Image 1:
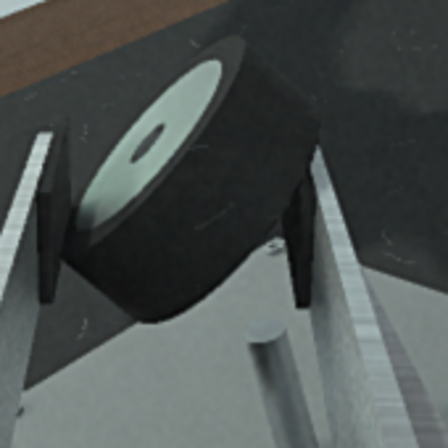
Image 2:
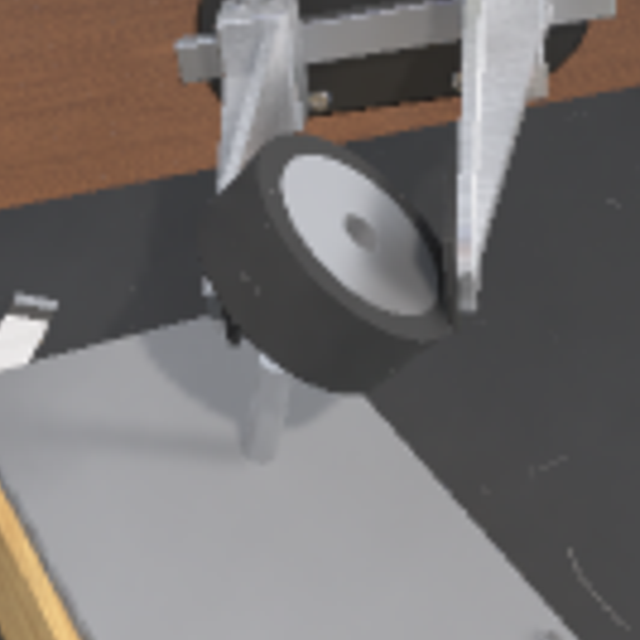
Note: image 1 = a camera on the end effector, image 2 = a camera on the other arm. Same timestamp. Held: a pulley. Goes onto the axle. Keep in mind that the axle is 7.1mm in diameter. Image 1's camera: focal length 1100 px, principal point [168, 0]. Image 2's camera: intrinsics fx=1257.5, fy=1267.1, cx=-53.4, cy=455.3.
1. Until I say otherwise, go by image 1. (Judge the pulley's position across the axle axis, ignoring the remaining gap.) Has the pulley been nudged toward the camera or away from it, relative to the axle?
Away from it
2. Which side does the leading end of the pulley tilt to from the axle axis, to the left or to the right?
Right
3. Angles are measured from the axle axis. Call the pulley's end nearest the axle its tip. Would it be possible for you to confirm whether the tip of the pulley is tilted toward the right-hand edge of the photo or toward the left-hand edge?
It is tilted toward the right-hand edge.
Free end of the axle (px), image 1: [264, 330]
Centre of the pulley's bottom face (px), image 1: [226, 210]
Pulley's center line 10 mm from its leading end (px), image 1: [181, 171]
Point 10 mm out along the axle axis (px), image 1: [248, 276]
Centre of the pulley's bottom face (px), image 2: [294, 293]
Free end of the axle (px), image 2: [277, 359]
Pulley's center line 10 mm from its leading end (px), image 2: [332, 259]
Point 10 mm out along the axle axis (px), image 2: [284, 320]
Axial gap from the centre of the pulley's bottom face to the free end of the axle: 20.1 mm
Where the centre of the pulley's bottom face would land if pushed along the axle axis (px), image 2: [279, 375]
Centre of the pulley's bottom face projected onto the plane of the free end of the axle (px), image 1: [256, 317]
